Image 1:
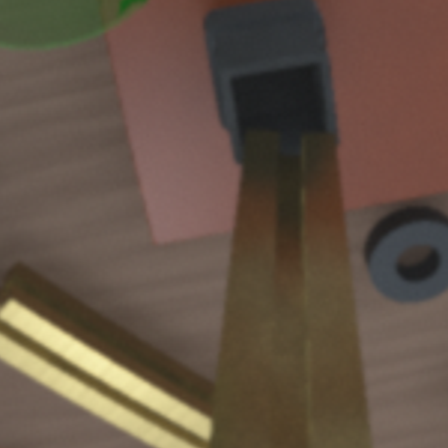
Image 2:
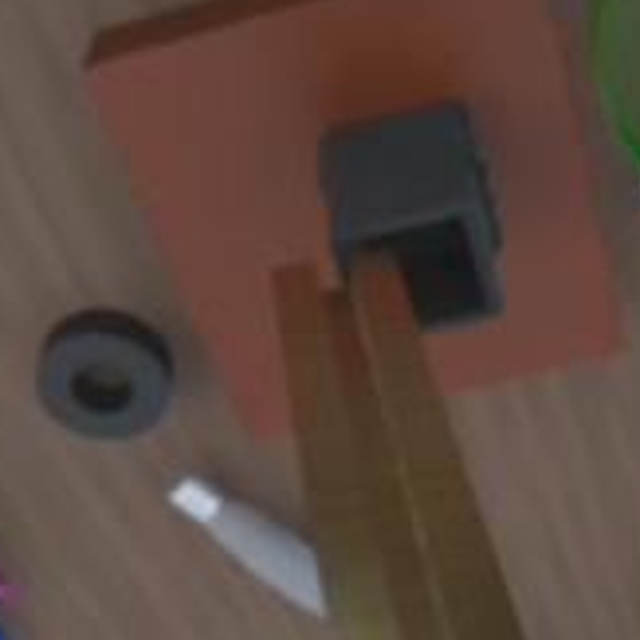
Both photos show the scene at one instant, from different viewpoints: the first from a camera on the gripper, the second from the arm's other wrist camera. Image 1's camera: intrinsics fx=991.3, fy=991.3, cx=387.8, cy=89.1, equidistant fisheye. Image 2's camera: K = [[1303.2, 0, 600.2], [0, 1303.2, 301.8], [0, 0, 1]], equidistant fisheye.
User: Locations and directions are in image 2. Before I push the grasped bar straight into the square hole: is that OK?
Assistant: No. Tilt the grasped bar's tail end 7 deg left and 8 deg away from the camera, pivoting on its tip. Twist it 10 deg counterclockwise, as seen from its tail end. Move the grasped bar 13.5 mm right and 2.8 mm toward the camera. Then push it straight in.

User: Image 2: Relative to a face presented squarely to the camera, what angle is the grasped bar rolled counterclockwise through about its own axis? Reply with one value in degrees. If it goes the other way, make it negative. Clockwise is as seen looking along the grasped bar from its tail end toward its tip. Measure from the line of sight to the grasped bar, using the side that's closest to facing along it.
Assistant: -4
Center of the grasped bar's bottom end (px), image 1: (289,172)
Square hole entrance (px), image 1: (280,110)
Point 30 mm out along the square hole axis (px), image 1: (298,177)
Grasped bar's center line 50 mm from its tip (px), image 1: (288,278)
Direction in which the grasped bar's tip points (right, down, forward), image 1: [-0.09, -0.30, 0.95]
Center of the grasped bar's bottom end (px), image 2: (337,311)
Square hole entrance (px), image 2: (417,278)
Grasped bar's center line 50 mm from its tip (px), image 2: (380,489)
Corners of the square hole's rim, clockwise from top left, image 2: (341,244), (462,214), (490,310), (375,338)
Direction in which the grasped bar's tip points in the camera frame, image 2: [-0.28, -0.47, 0.84]
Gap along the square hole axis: 4.4 mm
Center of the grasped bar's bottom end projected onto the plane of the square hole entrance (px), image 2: (337,295)
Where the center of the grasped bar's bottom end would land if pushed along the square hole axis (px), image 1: (286,163)

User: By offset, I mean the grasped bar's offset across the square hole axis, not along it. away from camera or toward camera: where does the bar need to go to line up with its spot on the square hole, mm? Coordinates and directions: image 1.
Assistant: toward camera, 13.7 mm

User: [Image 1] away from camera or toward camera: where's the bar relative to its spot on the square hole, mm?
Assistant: away from camera, 13.7 mm

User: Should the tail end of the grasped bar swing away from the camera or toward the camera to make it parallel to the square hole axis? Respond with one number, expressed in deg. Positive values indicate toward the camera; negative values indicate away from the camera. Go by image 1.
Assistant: -9

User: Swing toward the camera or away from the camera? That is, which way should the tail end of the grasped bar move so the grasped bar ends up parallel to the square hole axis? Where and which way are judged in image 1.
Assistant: Away
